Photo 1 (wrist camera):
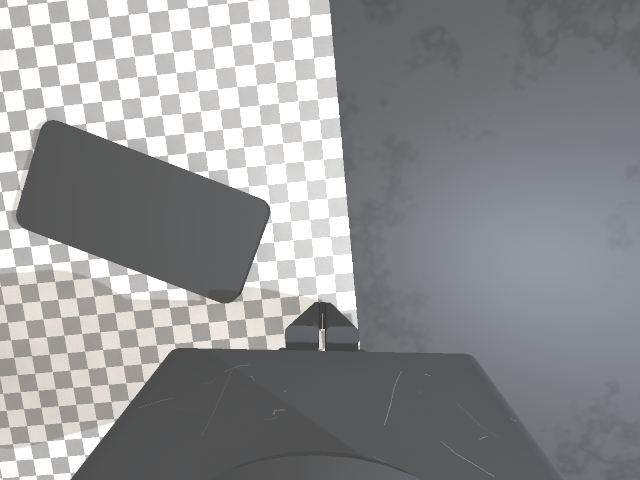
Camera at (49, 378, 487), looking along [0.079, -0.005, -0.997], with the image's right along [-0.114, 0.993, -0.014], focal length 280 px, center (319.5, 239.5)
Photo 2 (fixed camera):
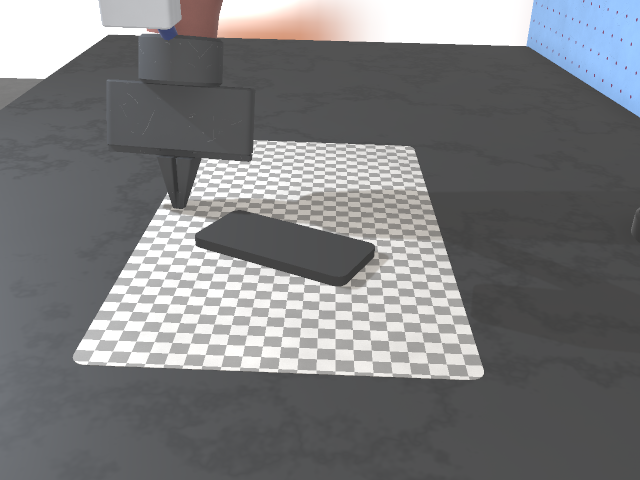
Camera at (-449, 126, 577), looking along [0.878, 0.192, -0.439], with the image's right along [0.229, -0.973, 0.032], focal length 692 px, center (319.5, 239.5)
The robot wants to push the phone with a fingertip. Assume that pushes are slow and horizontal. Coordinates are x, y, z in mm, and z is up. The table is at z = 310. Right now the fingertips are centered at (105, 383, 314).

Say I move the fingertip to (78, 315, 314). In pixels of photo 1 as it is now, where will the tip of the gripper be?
(218, 254)

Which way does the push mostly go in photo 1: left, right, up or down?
left

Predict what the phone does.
It slides along with almost no turn.

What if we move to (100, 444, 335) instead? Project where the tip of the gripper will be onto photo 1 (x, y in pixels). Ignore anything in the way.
(431, 324)
